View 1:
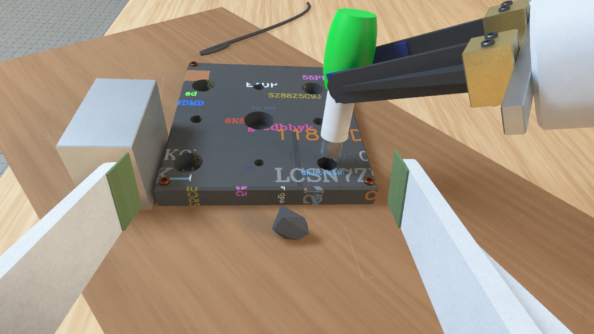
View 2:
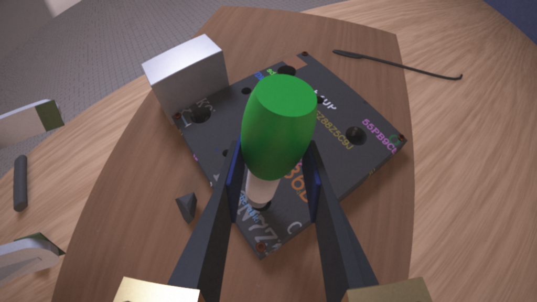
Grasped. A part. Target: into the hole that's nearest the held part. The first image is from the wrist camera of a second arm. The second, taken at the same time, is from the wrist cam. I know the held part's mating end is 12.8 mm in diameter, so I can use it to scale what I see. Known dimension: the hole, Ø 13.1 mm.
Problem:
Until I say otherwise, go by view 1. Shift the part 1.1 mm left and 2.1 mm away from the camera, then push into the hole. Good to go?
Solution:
No. Swing the part's tail end 10.2° towards the camera, pivoting on its tip. Then make that move, and push it straight in.
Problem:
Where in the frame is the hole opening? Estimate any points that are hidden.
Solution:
(327, 163)
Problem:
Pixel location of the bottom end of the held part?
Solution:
(330, 153)
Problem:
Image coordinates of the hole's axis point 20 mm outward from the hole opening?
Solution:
(331, 140)
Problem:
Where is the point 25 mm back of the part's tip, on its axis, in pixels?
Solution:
(337, 119)
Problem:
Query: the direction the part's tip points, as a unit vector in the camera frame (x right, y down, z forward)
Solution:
[-0.11, 0.83, 0.55]
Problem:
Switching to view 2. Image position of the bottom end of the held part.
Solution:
(257, 198)
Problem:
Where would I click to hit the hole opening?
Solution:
(261, 201)
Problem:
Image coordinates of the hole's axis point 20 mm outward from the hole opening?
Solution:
(259, 191)
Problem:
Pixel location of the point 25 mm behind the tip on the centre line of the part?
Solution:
(262, 180)
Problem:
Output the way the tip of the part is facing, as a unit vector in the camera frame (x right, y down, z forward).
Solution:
[-0.15, 0.56, 0.82]
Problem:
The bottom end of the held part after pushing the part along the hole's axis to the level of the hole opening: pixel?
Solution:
(258, 204)
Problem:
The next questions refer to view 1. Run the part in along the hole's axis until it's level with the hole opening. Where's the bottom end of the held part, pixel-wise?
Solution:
(328, 165)
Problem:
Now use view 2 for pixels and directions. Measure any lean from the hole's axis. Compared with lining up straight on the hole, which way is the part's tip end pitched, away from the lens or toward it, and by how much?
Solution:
Toward the lens, 2.3°
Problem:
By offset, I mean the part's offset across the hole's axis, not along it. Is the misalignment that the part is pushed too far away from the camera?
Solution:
No
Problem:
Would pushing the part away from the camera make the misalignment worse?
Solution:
No
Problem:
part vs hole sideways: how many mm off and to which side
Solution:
1.8 mm, left
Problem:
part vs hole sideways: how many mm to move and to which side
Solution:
1.8 mm, right
